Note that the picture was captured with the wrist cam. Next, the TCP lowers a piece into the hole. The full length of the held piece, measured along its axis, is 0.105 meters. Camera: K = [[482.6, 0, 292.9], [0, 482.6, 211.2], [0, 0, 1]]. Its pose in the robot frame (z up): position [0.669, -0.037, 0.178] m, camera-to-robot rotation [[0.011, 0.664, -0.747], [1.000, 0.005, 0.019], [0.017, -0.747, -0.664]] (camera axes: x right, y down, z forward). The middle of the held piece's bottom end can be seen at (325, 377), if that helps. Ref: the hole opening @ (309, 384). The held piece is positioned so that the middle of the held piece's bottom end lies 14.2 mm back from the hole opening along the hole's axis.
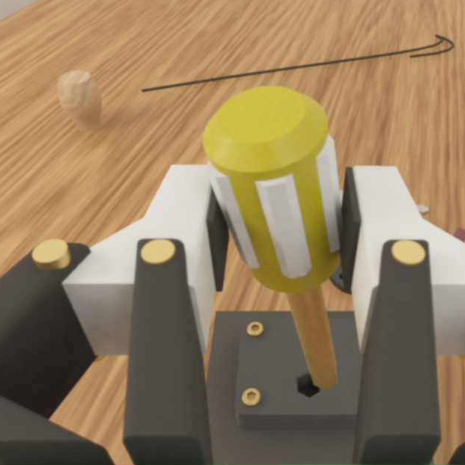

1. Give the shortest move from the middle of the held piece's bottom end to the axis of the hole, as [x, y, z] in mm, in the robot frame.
[-5.6, -4.4, 0.0]

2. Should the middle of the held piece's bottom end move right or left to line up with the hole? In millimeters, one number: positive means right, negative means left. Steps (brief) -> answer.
Tip at (325, 377), hole at (309, 384)
Gap along the axis ≈ 14.2 mm
Pushed straight in, it lands at (322, 399)
Its miss has a component of 15.0 px right
Scale that way ≈ 2.93 px/mm
Offset = 15.0 / 2.93 = 5.1 mm
Final answer: -5.1

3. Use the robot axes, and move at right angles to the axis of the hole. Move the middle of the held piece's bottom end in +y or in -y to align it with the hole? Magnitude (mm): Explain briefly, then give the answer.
Move right ≈ -5.1 mm, along [0.13, 0.99, 0.00]
Move away from the camera ≈ 5.0 mm, along [-0.99, 0.13, 0.00]
y: -5.1 × 0.99 + 5.0 × 0.13 = -4.4 mm
Final answer: 4.4 mm -y

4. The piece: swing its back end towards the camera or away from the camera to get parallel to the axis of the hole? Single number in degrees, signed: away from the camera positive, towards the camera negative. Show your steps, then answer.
If it were straight, the piece would be seen about 30° from end-on
It's seen about 22° from end-on
Its back end leans 30 - 22 = 8° towards the camera, so its tip points away from the camera
Final answer: 8

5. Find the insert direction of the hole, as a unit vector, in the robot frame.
[0.00, 0.00, -1.00]

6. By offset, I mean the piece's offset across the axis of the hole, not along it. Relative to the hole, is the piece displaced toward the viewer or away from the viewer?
Toward the viewer

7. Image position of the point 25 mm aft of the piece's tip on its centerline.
(316, 342)

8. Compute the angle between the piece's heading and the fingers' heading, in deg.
83

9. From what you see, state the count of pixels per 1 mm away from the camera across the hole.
2.7

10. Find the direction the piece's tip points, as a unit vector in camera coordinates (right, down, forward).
[0.15, 0.65, 0.75]
